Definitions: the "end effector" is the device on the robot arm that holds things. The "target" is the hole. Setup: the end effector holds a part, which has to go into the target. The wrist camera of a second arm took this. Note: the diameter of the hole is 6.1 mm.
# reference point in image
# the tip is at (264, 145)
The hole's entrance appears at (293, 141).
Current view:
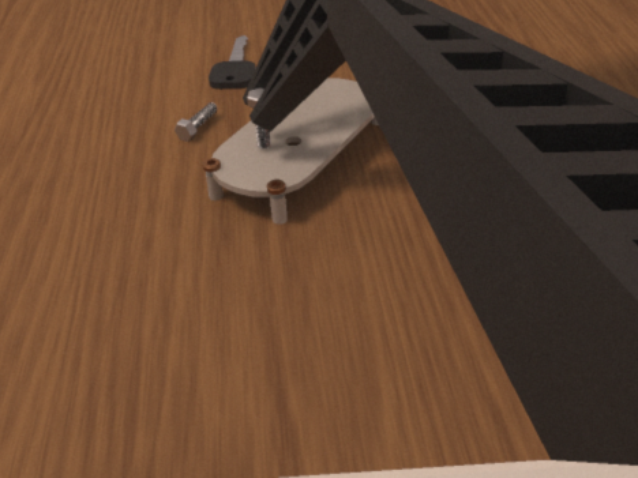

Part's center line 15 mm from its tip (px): (260, 108)
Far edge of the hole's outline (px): (292, 136)
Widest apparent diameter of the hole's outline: 17 px
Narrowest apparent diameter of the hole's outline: 9 px
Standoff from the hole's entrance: 1.2 mm
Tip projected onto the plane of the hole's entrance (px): (264, 148)
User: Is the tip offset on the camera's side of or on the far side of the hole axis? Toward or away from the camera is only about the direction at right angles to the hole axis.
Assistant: Camera's side
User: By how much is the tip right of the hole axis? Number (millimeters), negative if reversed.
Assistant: -10.4
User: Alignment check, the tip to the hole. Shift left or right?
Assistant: Right
